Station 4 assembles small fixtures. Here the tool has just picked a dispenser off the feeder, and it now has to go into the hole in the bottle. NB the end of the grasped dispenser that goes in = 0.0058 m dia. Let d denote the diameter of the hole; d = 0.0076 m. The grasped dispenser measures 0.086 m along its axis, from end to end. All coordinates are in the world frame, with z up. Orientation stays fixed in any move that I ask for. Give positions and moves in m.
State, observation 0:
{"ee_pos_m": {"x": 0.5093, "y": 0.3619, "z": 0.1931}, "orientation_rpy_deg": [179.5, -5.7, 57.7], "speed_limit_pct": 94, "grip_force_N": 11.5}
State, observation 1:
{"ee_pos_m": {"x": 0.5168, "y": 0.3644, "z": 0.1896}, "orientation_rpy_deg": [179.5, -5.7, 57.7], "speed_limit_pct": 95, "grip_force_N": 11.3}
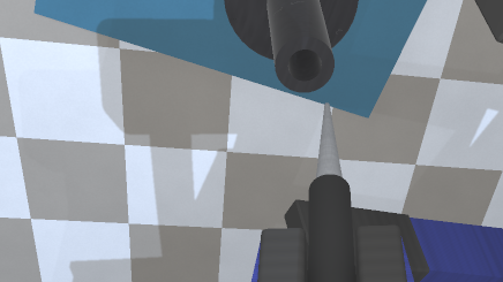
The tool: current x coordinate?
0.5168
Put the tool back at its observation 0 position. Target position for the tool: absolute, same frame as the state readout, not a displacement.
{"x": 0.5093, "y": 0.3619, "z": 0.1931}
